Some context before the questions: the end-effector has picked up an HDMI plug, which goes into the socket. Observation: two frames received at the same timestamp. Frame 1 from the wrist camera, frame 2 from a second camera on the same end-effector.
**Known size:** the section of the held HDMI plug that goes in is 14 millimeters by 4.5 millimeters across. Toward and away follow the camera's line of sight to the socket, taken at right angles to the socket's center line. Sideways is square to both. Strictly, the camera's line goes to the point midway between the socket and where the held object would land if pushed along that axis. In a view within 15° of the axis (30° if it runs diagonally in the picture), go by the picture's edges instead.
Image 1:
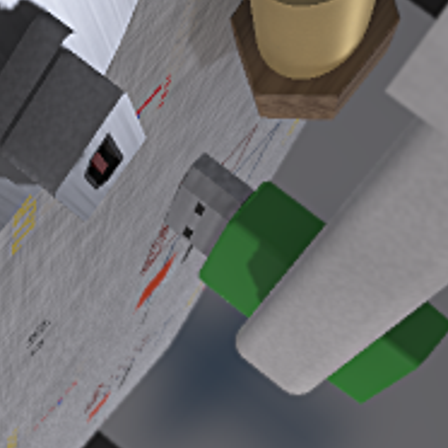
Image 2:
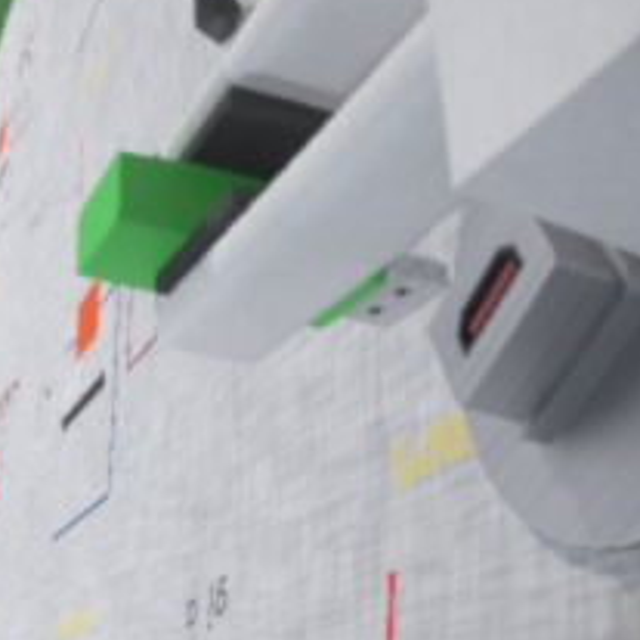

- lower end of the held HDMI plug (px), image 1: [180, 192]
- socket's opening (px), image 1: [103, 164]
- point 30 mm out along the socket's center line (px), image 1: [262, 289]
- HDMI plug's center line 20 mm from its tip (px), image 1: [289, 277]
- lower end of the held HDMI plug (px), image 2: [417, 291]
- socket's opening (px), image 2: [486, 296]
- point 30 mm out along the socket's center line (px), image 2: [276, 238]
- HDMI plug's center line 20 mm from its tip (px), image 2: [268, 253]
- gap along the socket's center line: 11.8 mm
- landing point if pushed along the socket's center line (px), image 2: [495, 313]
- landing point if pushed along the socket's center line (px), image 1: [117, 144]
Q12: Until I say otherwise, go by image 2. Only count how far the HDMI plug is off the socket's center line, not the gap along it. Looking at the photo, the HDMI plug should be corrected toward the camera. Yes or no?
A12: No
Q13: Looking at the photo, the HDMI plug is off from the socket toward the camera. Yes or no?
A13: Yes
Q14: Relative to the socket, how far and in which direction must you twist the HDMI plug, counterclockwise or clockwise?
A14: Twist it 29° counterclockwise.
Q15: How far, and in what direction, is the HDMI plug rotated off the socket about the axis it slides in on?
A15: 29 degrees clockwise
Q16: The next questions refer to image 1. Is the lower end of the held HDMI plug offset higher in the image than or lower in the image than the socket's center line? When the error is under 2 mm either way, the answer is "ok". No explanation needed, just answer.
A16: higher
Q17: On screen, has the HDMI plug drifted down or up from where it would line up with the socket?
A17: Up
